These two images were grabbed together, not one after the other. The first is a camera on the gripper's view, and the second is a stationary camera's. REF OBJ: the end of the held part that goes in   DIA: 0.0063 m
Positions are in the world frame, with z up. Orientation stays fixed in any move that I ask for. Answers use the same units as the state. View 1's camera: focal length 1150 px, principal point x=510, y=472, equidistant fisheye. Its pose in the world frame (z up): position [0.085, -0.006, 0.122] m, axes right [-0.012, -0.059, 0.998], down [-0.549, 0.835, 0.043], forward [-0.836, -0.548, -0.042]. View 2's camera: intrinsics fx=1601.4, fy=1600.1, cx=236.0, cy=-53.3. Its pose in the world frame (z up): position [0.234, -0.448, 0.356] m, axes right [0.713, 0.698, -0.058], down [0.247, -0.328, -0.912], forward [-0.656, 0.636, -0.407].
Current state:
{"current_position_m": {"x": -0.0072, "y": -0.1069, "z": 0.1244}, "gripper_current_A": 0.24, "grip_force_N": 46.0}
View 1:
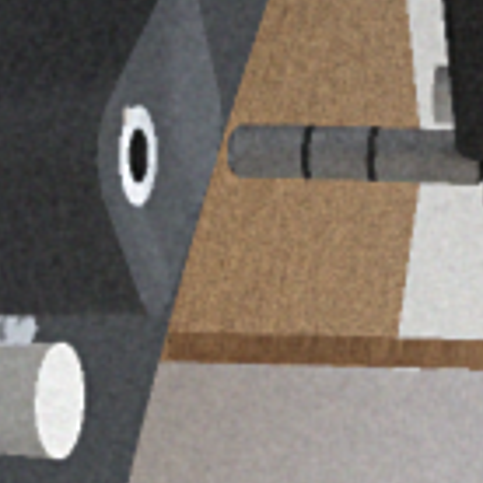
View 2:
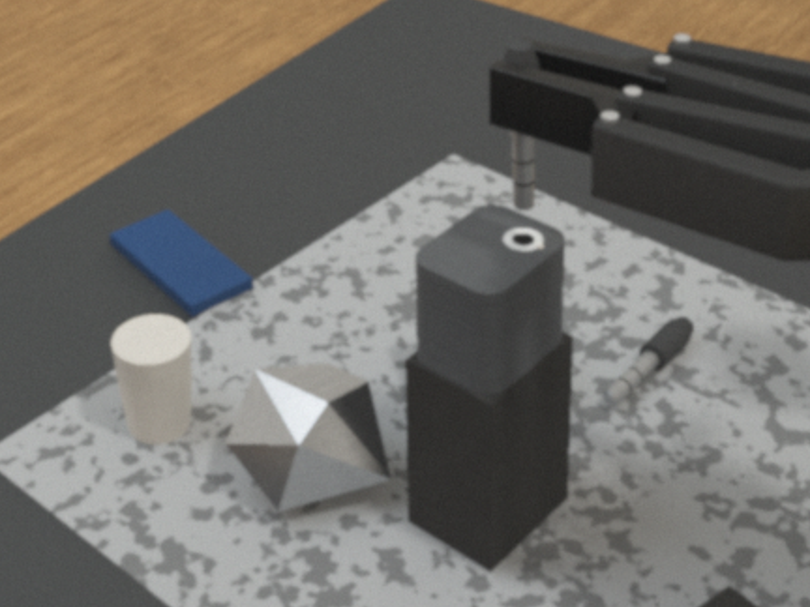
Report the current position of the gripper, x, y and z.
{"x": -0.0072, "y": -0.1069, "z": 0.1244}
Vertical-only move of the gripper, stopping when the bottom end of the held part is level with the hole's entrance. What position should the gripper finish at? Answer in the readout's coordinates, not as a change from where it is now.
{"x": -0.0072, "y": -0.1069, "z": 0.1126}
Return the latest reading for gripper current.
0.24 A
